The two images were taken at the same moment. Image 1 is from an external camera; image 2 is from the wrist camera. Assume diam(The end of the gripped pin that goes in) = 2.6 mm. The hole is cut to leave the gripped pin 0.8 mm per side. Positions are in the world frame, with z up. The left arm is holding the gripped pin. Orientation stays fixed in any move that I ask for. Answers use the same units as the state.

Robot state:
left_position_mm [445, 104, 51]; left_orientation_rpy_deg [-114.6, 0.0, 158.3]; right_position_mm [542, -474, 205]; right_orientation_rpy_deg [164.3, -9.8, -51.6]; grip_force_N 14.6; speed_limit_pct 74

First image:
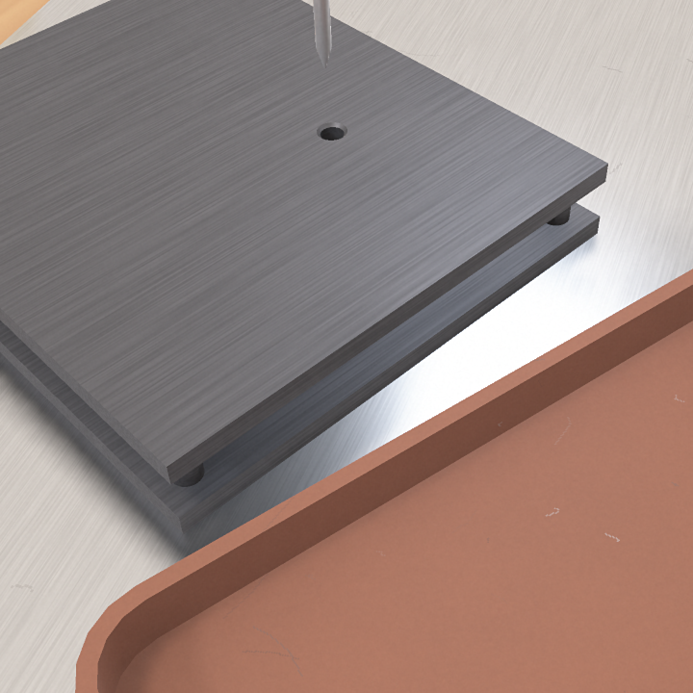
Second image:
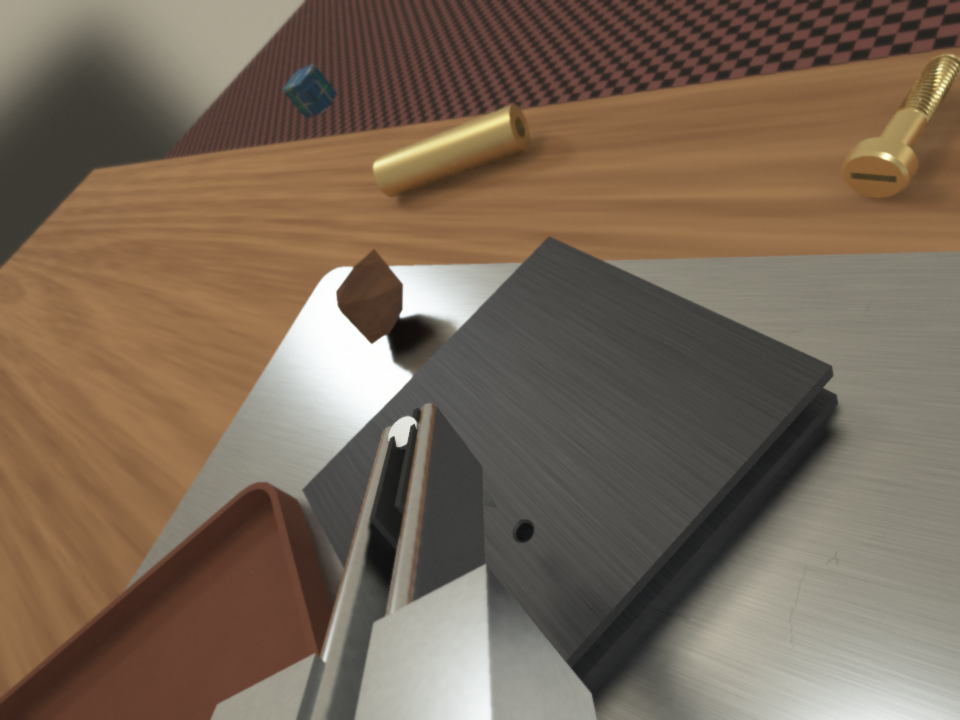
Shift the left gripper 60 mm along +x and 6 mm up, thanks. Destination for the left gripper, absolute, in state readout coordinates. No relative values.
[505, 104, 57]

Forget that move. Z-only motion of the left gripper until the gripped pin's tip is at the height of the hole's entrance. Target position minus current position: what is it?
[0, 0, -13]
